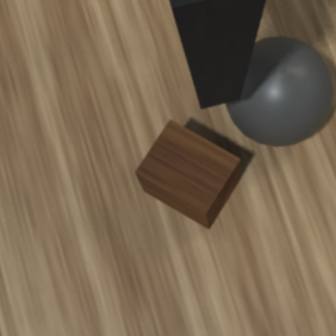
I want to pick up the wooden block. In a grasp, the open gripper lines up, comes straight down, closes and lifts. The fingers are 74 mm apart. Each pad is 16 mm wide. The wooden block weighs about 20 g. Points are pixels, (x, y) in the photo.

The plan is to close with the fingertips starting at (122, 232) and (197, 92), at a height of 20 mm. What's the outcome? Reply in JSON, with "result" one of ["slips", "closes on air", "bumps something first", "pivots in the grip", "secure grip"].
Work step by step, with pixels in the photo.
Way in: clear.
The fingers overlap it by 11 mm from their tips.
Width at the pads: 29 mm
Once gripped, the pads press on it head-on.
Weight: about 20 g
Center of mass: (190, 176), 14 mm horizontally from the middle of where it's gripped
The pads can hold that.
Answer: {"result": "secure grip"}
